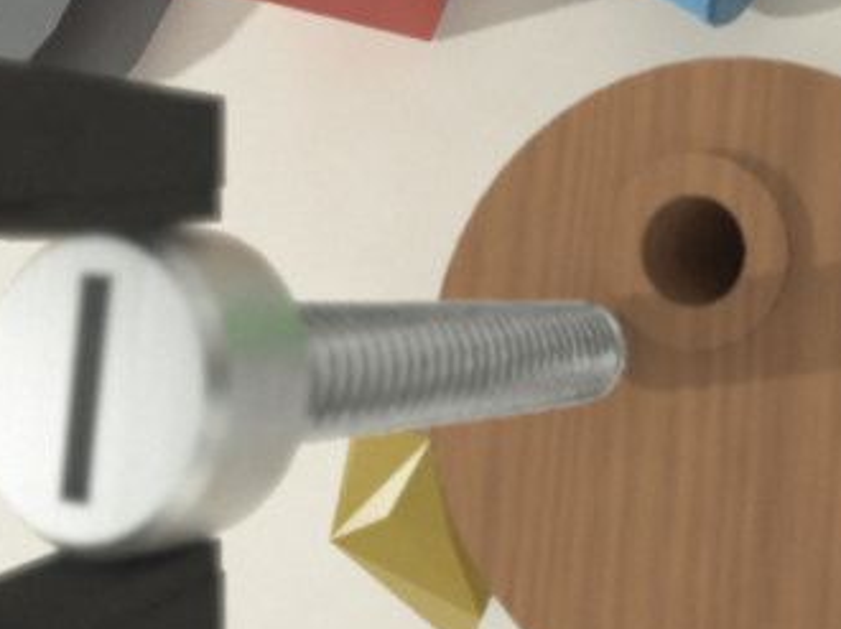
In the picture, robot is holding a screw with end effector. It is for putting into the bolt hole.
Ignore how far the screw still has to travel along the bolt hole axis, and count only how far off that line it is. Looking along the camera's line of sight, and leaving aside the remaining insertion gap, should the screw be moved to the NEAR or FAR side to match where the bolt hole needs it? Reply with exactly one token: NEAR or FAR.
NEAR
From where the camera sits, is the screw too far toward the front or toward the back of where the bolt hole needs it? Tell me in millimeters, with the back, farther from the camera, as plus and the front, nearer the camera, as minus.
+14.3 mm
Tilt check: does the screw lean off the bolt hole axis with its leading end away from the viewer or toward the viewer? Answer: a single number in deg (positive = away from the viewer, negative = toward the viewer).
-1
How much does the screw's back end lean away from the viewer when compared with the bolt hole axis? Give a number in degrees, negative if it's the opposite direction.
1
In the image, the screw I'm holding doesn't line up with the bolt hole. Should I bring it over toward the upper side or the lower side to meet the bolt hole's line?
upper
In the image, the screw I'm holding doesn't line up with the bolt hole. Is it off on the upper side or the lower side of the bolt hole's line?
lower
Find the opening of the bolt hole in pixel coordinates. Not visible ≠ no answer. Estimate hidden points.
(692, 251)
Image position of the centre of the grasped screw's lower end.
(582, 352)
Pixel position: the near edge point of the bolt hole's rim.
(745, 244)
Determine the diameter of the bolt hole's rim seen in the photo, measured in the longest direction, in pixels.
113 px
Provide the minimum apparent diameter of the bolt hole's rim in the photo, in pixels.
105 px
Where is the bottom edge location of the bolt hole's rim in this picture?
(699, 307)
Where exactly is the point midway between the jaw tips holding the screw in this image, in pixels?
(170, 375)
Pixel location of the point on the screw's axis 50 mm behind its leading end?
(313, 371)
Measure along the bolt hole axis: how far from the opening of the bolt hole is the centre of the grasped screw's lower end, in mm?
2.2 mm
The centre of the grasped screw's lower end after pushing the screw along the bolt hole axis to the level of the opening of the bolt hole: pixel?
(590, 350)
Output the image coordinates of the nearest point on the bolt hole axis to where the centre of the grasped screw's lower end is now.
(686, 251)
